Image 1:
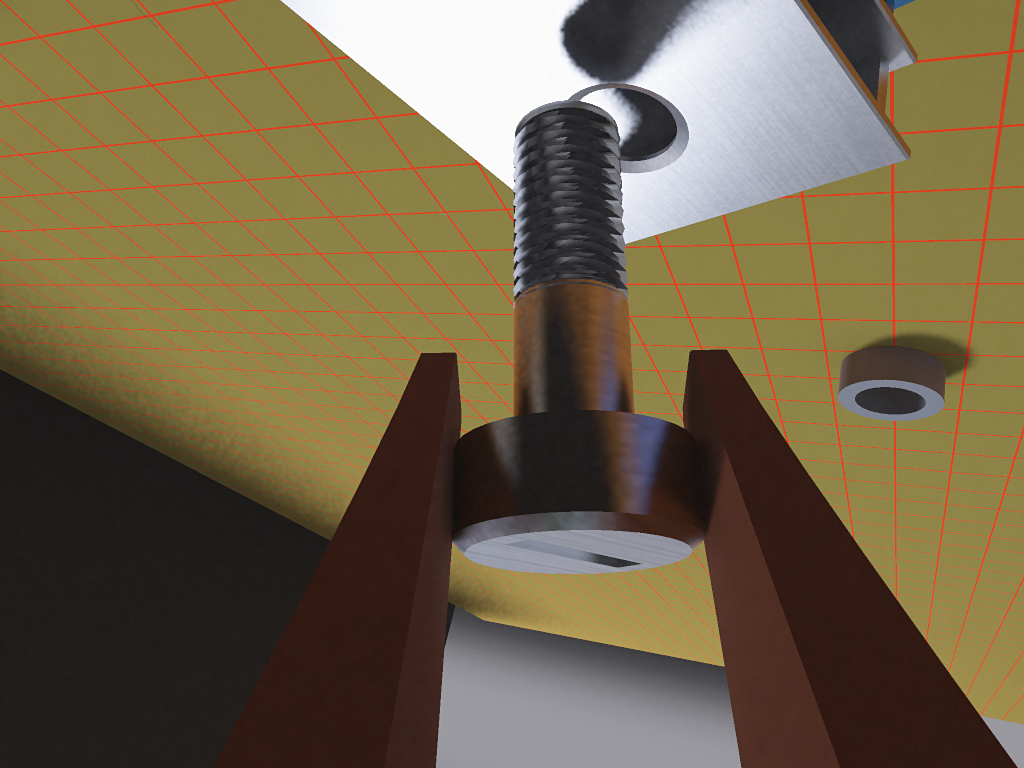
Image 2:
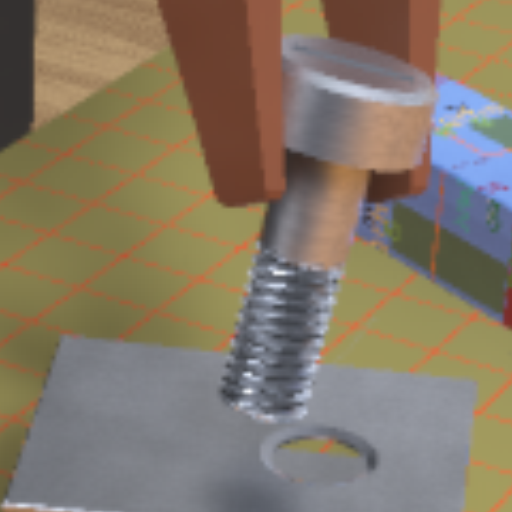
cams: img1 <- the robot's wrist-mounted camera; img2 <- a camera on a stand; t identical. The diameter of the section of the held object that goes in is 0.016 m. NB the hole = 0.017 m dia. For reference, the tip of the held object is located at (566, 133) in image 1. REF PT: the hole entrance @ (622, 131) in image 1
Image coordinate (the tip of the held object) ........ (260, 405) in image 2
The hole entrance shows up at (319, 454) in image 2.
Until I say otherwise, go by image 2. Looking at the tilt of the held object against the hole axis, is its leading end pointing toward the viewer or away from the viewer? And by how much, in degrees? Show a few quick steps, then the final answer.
If it were straight, the held object would be seen about 61° from end-on
It's seen about 70° from end-on
Its tail end leans 70 - 61 = 9° away from the viewer, so its leading end points toward the viewer
=> 9° toward
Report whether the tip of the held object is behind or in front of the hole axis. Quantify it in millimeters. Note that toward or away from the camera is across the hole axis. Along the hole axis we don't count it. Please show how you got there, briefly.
Image 2: leading end at (260, 405), hole at (319, 454)
Image 1: leading end at (566, 133), hole at (622, 131)
Let g be the gap along the axis, d the offset away from image 2's camera, and s the offset to the right in image 2
s ≈ -10.9 mm
In image 2 it looks 7.7 mm out along the axis: 0.87 g + 0.5 d + 0.01 s = 7.7
In image 1 it looks 2.0 mm out along the axis: 0.77 g - 0.49 d + 0.41 s = 2.0
Solving: g = 8.7 mm, d = 0.5 mm
=> 0.5 mm behind
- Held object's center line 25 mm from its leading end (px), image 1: (570, 282)
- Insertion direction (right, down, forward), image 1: [0.23, -0.90, 0.37]
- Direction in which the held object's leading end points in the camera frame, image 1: [0.00, -0.93, 0.38]
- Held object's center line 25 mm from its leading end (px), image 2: (296, 272)
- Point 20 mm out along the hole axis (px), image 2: (328, 354)
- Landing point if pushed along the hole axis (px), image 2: (257, 448)
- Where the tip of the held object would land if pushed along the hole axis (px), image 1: (577, 88)
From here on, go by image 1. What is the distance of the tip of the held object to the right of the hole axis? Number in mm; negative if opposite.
-8.3
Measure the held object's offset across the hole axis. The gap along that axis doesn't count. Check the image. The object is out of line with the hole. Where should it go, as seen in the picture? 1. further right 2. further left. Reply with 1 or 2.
1
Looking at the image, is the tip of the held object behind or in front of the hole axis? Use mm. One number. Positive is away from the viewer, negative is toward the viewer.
-7.1
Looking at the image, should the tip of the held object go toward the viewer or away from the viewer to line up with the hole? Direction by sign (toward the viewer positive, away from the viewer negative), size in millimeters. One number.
-7.1
